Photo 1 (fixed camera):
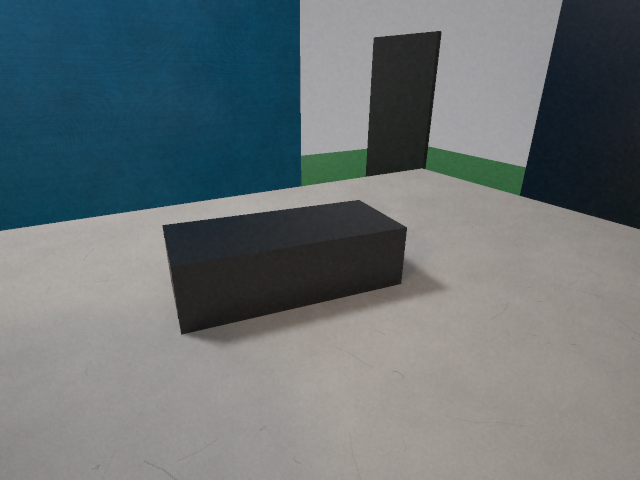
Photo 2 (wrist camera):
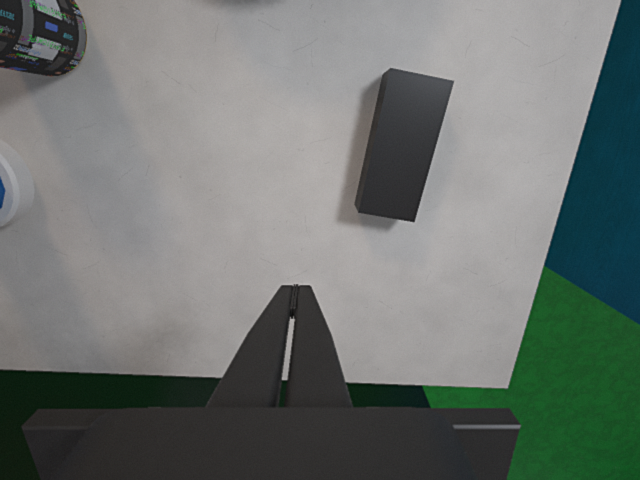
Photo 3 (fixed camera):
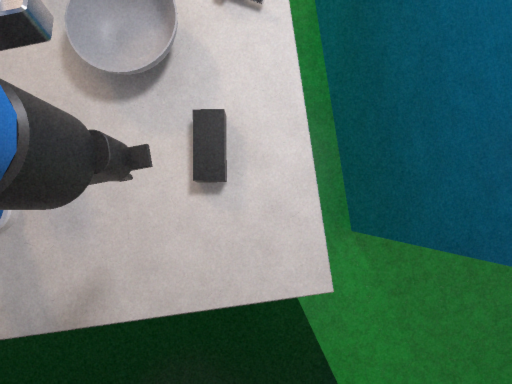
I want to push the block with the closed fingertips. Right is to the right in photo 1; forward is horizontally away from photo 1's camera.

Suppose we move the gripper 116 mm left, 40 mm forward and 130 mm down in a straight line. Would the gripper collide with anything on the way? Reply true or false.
false
